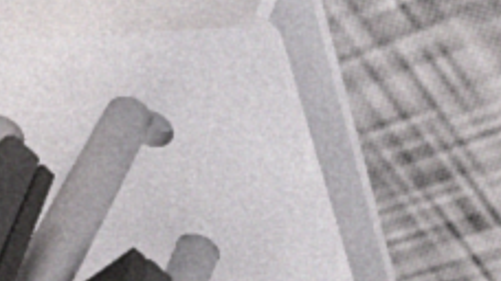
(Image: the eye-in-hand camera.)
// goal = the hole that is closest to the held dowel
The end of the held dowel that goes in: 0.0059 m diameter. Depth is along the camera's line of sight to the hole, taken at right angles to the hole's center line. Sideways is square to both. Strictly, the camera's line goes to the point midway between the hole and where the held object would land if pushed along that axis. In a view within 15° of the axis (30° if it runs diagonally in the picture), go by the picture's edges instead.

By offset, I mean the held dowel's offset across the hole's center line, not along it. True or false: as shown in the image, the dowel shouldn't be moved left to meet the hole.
True
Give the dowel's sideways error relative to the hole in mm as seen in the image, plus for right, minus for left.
-3.0 mm
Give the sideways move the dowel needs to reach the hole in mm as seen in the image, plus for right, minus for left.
+3.0 mm
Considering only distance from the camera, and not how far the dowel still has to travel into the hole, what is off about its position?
It is too close to the camera
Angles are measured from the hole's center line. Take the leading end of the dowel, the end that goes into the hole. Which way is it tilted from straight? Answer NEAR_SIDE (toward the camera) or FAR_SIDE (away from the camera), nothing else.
FAR_SIDE
